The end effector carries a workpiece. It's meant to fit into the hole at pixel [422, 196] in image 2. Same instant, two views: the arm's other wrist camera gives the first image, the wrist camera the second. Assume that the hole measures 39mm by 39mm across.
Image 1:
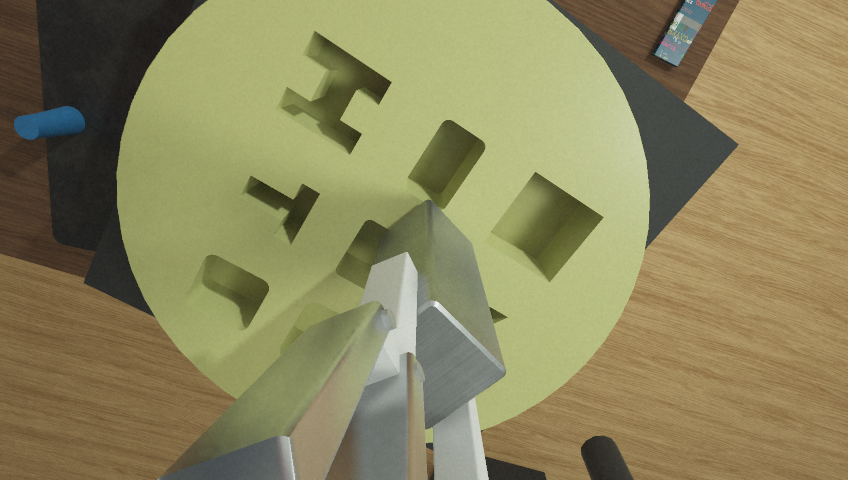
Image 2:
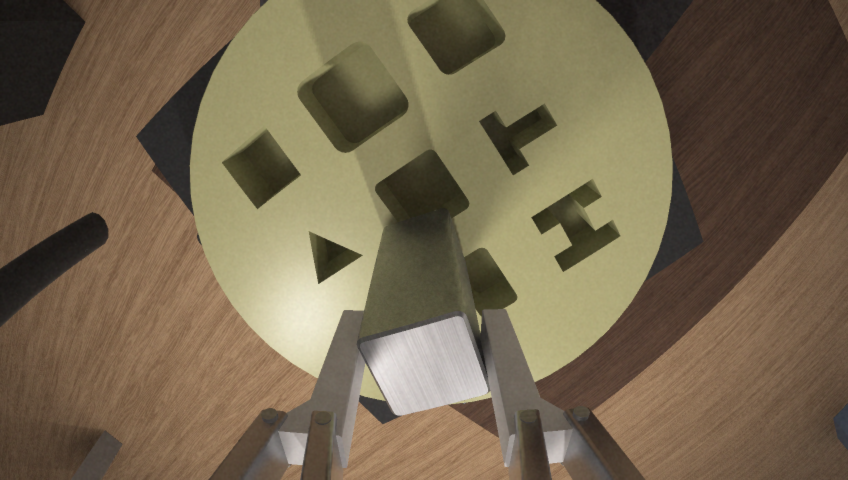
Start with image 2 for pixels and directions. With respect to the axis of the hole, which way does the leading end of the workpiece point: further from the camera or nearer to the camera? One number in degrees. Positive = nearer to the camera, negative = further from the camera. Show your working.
If it were straight, the workpiece would be seen about 23° from end-on
It's seen about 23° from end-on
Its back end leans 23 - 23 = 0°
So: 0
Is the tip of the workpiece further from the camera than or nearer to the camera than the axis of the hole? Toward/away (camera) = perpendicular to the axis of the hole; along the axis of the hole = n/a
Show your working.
Image 2: leading end at (425, 246), hole at (422, 196)
Image 1: leading end at (426, 243), hole at (380, 262)
Let g be the gap along the axis, d the offset away from image 2's camera, and s the offset to the right in image 2
s ≈ 1.4 mm
In image 2 it looks 28.0 mm out along the axis: 0.28 g + 0.96 d - 0.01 s = 28.0
In image 1 it looks -15.2 mm out along the axis: 0.43 g - 0.54 d - 0.73 s = -15.2
Solving: g = 2.7 mm, d = 28.4 mm
So: Further
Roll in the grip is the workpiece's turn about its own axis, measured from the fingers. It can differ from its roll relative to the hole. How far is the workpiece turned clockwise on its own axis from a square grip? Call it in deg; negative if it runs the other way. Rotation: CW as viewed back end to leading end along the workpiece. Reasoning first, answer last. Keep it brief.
Across its leading end, its midline runs from (395, 256) to (455, 237)
Square in the fingers, that would run from (393, 246) to (456, 246)
So it's rolled about 18° anticlockwise
So: -18
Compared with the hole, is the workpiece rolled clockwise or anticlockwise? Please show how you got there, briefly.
Across its leading end, its midline runs from (395, 256) to (455, 237)
Matched to the hole, that would run from (399, 262) to (451, 230)
So it's rolled about 15° clockwise
So: Clockwise
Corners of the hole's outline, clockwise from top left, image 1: (367, 217), (428, 252), (392, 304), (333, 272)
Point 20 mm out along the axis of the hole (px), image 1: (377, 278)
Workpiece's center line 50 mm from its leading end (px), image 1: (426, 286)
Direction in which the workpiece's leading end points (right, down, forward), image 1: [0.00, -0.37, 0.93]
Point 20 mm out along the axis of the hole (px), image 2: (422, 207)
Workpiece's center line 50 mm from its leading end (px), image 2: (425, 289)
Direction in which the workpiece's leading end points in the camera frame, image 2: [0.00, -0.37, 0.93]
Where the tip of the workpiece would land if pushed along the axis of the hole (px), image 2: (425, 245)
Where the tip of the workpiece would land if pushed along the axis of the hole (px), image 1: (426, 241)
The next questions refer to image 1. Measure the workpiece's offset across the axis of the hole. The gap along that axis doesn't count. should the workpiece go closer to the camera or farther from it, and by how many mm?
farther from the camera, 15.5 mm
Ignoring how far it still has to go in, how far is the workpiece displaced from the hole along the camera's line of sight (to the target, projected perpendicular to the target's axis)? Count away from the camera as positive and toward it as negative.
-15.5 mm
